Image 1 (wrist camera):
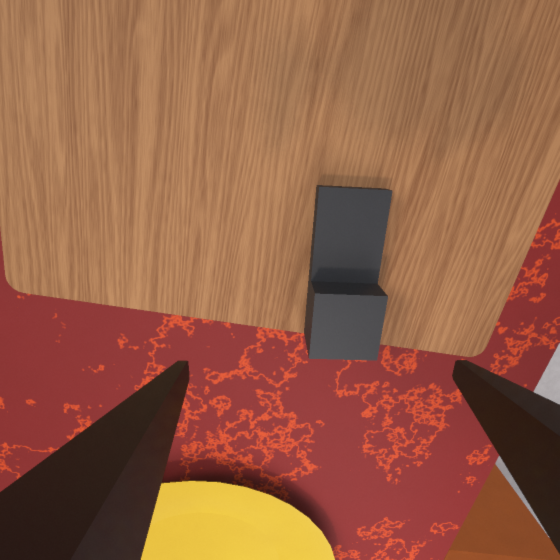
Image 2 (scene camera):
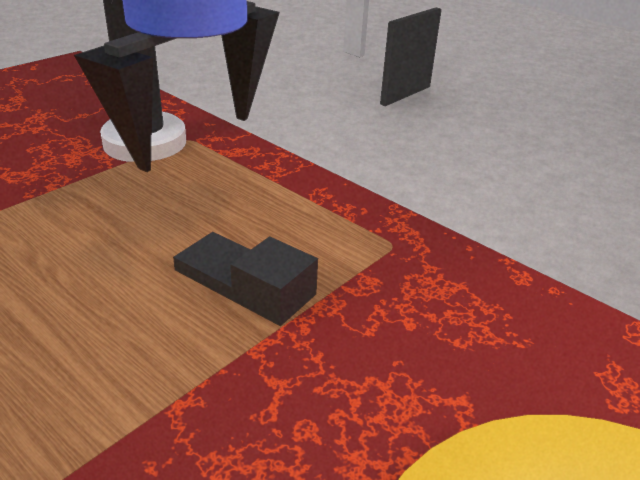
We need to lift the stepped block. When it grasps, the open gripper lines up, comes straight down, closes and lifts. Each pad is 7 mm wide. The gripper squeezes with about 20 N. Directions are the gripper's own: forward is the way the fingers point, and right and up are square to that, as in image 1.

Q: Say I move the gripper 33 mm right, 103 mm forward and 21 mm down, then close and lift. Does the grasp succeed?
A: Yes

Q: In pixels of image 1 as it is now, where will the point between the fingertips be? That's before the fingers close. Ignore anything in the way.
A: (347, 301)

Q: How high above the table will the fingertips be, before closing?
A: 32 mm

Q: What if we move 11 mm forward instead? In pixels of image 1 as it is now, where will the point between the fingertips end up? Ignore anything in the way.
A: (318, 351)

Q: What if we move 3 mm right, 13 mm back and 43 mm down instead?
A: (330, 497)

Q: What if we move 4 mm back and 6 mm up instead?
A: (325, 360)

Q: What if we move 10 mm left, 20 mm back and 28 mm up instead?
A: (301, 319)

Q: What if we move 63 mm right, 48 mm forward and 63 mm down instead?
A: (419, 415)

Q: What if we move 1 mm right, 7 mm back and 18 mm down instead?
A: (326, 427)

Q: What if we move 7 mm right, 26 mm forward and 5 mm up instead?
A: (331, 320)

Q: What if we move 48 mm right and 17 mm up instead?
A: (472, 323)
